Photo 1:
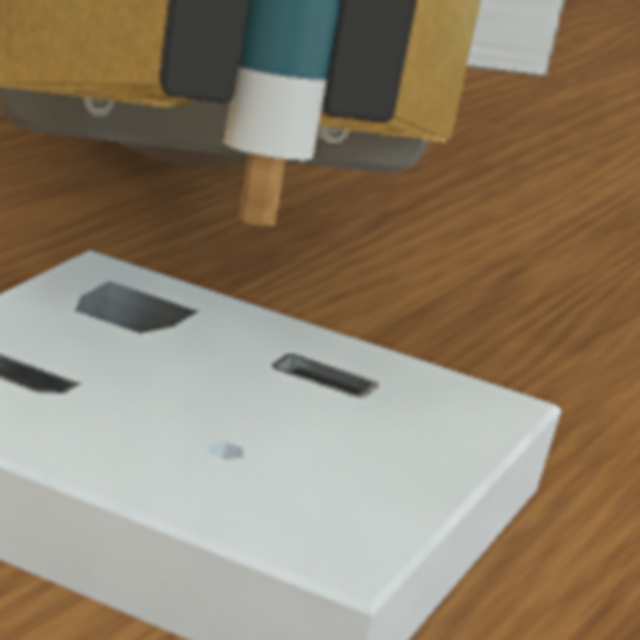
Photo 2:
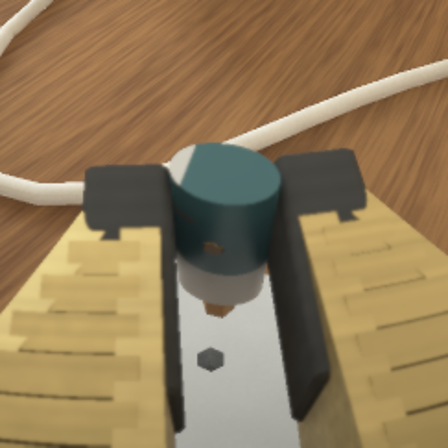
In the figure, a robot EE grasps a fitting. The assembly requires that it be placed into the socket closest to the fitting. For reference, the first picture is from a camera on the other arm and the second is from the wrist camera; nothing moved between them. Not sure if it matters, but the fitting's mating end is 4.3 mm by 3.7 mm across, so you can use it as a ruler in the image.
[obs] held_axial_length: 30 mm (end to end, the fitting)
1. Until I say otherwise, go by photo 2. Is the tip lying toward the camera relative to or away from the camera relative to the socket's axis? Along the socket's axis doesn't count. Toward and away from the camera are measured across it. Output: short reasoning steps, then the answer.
Photo 2: tip at (218, 304), socket at (210, 359)
Photo 1: tip at (256, 221), socket at (226, 450)
Let g be the gap along the axis, d the offset away from photo 2's camera, and s the offset to the right in photo 2
s ≈ 0.7 mm
In photo 2 it looks 7.4 mm out along the axis: 0.43 g + 0.91 d - 0.01 s = 7.4
In photo 1 it looks 25.9 mm out along the axis: 0.89 g - 0.45 d - 0.01 s = 25.9
Solving: g = 26.8 mm, d = -4.5 mm
Answer: toward
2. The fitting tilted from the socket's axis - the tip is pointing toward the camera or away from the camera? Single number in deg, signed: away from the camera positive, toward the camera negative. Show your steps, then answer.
If it were straight, the fitting would be seen about 30° from end-on
It's seen about 24° from end-on
Its upper end leans 30 - 24 = 6° toward the camera, so its tip points away from the camera
Answer: 6
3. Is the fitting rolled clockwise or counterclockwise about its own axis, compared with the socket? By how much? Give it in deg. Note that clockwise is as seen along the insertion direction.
counterclockwise, 12°
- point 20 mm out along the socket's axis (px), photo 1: (251, 294)
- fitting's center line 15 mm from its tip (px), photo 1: (279, 80)
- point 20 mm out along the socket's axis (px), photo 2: (213, 302)
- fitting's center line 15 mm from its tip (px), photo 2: (221, 251)
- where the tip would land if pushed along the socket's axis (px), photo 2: (213, 382)
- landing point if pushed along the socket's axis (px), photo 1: (222, 433)
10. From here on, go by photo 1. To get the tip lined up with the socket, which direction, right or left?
right
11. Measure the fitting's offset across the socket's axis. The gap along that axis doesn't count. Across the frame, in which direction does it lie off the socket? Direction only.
left
